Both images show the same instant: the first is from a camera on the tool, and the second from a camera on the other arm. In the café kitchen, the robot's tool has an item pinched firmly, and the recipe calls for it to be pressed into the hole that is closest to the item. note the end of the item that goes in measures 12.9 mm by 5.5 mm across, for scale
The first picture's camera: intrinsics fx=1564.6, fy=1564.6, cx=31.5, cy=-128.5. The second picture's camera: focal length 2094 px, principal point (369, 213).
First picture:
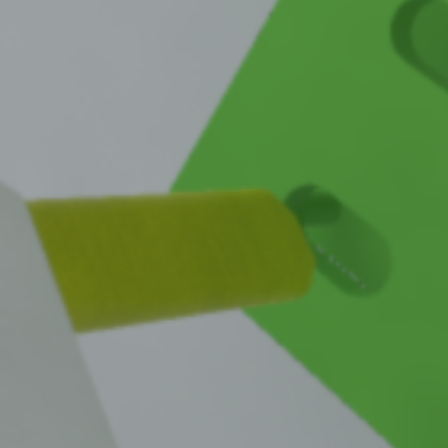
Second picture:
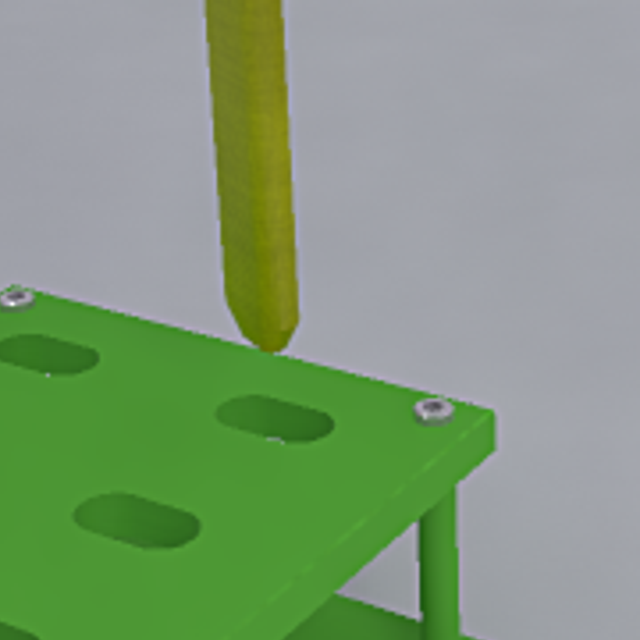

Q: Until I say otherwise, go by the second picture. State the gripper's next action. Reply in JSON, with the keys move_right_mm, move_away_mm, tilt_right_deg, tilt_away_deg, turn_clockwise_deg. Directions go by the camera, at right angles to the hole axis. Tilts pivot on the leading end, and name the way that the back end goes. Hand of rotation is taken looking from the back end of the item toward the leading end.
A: {"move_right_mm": 0.6, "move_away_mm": 0.4, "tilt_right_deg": 0, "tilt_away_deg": 0, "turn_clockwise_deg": -27}
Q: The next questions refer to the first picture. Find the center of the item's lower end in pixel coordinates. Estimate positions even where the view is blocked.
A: (293, 241)
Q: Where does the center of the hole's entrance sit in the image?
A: (334, 240)
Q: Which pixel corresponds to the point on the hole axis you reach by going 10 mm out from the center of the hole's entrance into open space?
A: (293, 244)
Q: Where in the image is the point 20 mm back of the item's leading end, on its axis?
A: (198, 251)
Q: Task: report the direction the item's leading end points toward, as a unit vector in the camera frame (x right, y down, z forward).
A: [0.62, 0.13, 0.77]
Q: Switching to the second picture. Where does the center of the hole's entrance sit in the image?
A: (274, 418)
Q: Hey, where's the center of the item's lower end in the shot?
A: (264, 339)
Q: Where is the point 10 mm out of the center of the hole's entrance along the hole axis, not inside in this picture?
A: (269, 346)
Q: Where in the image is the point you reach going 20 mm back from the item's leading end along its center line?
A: (254, 187)
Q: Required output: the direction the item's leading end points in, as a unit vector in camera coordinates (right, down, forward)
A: [0.04, 0.92, 0.39]
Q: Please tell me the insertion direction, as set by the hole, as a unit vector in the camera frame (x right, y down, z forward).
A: [0.04, 0.92, 0.39]
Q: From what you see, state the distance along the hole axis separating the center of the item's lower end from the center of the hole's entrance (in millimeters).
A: 11
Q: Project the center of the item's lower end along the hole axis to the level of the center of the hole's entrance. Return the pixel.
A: (269, 420)
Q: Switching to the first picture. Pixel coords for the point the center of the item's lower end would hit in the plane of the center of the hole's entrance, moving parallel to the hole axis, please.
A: (338, 236)
